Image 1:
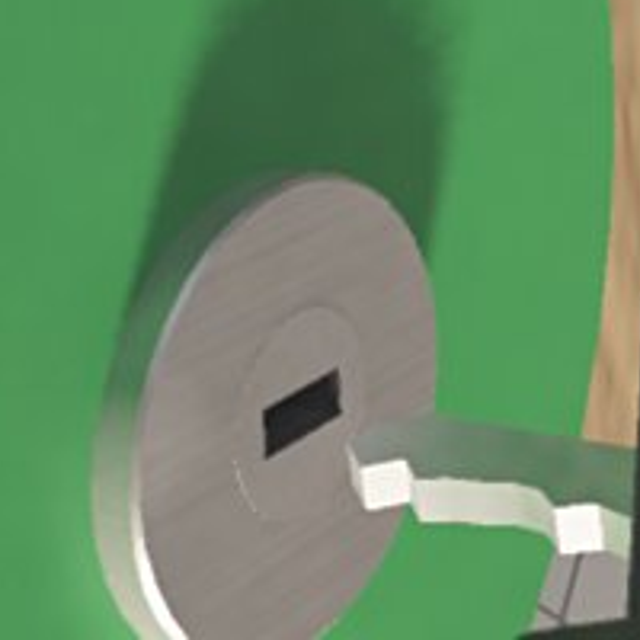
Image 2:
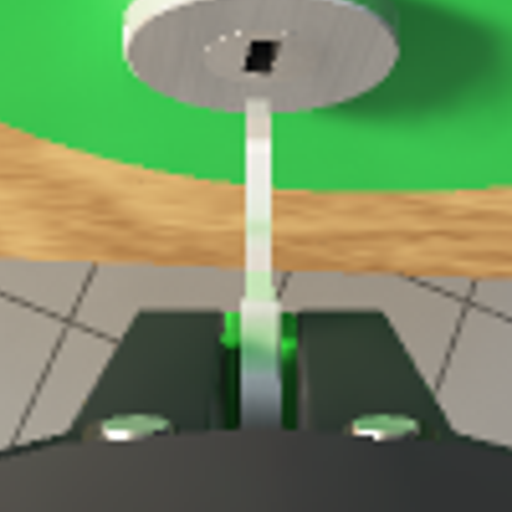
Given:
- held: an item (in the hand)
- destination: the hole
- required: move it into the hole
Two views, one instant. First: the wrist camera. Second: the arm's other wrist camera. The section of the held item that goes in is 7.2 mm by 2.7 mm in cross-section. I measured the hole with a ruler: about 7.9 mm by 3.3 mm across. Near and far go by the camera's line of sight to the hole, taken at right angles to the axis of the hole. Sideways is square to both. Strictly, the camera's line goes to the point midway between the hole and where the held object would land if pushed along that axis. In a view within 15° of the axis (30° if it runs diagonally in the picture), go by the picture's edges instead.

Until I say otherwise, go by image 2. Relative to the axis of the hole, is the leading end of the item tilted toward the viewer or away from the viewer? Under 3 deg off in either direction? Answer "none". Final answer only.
none
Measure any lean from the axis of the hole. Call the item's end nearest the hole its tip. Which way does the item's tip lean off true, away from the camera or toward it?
Away
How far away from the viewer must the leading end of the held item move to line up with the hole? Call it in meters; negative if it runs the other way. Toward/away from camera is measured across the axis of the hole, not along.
0.0028
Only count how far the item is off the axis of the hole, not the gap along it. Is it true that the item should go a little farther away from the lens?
Yes
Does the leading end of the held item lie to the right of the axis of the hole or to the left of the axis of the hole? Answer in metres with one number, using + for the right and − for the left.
-0.0005
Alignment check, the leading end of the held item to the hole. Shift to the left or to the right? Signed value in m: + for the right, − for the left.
0.0005
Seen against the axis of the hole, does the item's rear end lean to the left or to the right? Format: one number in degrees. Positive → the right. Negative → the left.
1
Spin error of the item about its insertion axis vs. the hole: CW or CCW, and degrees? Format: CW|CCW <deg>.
CCW 7
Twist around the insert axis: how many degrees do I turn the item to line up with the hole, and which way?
7°, clockwise
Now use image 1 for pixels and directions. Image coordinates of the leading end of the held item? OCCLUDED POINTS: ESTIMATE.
(361, 455)
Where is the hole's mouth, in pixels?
(302, 412)
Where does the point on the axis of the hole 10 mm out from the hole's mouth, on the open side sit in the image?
(421, 431)
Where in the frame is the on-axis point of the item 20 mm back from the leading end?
(617, 503)
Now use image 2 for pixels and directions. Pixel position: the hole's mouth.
(261, 57)
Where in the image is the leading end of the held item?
(257, 104)
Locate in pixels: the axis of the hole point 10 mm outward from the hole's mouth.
(261, 139)
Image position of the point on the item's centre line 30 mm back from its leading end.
(260, 371)
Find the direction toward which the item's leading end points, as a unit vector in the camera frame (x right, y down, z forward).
[-0.01, -0.92, 0.39]
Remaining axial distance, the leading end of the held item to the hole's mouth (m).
0.0071 m
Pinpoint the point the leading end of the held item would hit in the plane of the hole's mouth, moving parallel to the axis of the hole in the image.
(257, 46)
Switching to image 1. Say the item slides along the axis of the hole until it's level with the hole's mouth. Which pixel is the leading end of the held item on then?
(276, 440)
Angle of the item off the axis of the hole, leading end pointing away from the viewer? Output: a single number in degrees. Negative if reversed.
2
